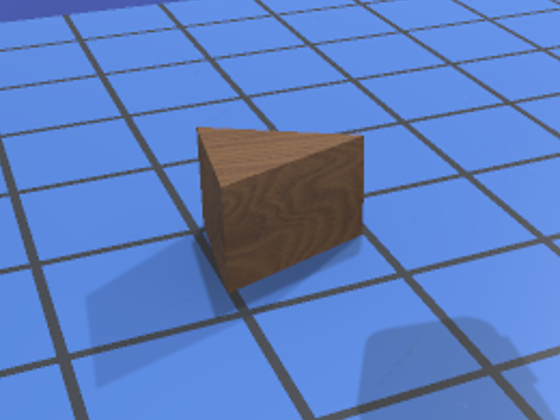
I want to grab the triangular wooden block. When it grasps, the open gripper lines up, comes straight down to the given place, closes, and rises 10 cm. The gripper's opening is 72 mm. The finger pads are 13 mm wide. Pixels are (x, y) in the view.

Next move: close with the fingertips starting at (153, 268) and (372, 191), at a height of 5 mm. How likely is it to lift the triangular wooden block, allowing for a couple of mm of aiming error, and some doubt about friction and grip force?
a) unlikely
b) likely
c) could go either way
c
